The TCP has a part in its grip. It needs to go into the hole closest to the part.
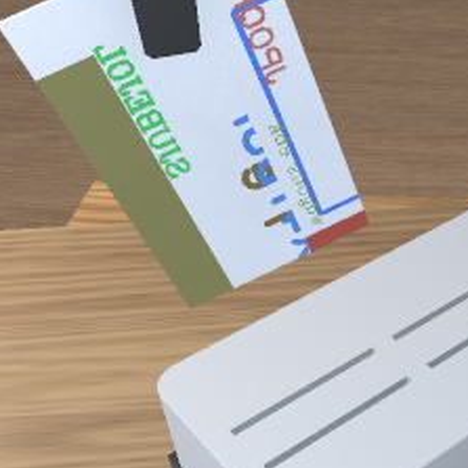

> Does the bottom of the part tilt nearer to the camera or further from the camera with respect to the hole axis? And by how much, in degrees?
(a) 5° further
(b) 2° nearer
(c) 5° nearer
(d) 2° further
a
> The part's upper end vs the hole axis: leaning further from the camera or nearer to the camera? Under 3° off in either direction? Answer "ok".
Nearer
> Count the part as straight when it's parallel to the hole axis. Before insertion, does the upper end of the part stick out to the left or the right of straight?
left
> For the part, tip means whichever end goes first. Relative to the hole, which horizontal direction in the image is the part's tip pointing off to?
Right
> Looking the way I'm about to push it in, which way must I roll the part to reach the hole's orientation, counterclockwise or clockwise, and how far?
Counterclockwise, 19°.
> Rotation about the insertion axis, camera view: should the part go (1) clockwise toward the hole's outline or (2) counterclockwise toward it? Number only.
2
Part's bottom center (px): [280, 265]
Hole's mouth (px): [306, 389]
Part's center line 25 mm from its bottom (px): [245, 198]
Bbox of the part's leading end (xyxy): [194, 225, 365, 307]
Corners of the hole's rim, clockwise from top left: [229, 430], [372, 347], [377, 351], [234, 435]
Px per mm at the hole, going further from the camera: 2.3
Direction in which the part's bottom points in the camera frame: [0.24, 0.58, 0.78]
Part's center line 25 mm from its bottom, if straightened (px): [270, 187]
